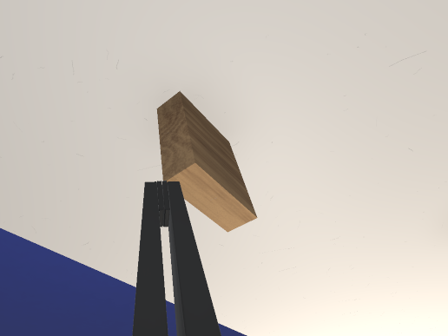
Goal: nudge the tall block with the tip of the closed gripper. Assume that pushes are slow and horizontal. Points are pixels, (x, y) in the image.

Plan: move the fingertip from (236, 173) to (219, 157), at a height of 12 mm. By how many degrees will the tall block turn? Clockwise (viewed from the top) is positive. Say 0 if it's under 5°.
0
